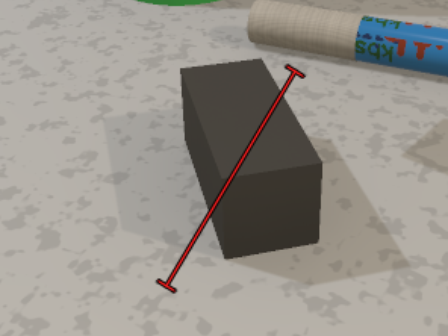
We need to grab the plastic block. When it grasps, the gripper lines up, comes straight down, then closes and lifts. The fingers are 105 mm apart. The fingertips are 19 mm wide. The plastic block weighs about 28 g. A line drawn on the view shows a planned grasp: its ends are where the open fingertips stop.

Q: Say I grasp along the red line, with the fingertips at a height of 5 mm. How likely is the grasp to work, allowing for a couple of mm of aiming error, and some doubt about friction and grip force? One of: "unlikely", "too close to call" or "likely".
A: likely
